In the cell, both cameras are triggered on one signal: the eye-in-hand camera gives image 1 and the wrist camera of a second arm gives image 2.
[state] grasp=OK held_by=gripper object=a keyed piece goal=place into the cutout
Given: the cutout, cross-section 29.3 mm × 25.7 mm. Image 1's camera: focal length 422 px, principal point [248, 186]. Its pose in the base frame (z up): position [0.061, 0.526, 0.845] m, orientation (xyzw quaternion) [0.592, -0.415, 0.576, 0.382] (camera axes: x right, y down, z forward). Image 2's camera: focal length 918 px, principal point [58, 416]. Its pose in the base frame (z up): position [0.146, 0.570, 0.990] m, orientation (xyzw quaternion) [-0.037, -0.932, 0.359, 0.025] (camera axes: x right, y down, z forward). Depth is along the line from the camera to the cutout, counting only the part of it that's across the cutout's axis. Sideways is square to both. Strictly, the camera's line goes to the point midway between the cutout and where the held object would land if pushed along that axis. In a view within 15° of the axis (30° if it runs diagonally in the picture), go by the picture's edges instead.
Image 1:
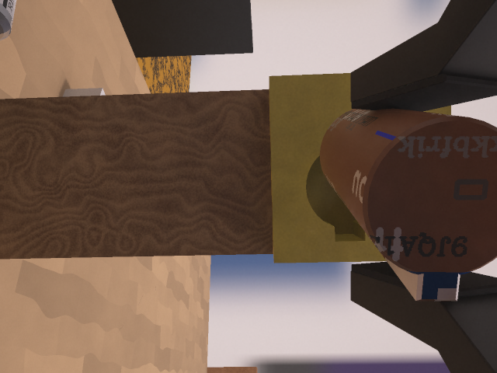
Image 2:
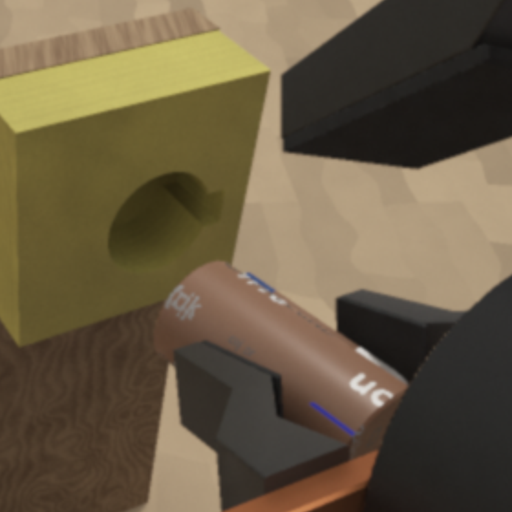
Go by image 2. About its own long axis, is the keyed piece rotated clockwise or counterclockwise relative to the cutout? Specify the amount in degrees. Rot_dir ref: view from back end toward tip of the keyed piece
clockwise, 2°
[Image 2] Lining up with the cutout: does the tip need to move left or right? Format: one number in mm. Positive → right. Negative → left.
6.7
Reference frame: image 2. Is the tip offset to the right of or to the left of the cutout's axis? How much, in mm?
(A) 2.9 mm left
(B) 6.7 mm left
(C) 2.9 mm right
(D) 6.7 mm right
B
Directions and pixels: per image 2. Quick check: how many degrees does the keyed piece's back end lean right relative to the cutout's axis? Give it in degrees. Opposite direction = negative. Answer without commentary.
10
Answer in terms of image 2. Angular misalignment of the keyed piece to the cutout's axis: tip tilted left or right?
left
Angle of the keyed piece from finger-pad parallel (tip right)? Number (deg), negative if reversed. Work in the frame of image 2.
-13
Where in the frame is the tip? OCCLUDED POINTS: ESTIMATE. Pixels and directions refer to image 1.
[366, 153]
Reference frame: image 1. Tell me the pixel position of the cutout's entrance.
[348, 186]
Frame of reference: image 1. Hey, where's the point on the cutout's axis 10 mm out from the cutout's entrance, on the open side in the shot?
[355, 186]
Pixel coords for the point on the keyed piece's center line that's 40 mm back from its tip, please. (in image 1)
[433, 192]
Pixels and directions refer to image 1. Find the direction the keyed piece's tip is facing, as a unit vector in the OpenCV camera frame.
[0.03, -0.22, 0.98]
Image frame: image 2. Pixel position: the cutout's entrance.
[159, 224]
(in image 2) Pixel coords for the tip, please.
[193, 309]
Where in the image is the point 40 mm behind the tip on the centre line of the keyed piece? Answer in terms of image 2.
[352, 427]
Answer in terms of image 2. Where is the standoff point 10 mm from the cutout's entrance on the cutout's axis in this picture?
[183, 250]
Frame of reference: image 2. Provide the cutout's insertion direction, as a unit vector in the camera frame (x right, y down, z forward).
[-0.45, -0.67, 0.59]
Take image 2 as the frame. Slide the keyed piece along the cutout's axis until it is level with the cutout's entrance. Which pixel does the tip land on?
[127, 236]
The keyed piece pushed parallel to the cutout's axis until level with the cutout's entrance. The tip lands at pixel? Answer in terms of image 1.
[346, 160]
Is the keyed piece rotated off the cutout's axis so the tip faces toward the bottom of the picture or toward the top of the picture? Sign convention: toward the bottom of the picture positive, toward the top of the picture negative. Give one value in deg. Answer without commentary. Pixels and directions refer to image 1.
-12
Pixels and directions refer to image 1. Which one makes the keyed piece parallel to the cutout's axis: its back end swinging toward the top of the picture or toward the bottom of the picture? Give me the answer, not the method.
up
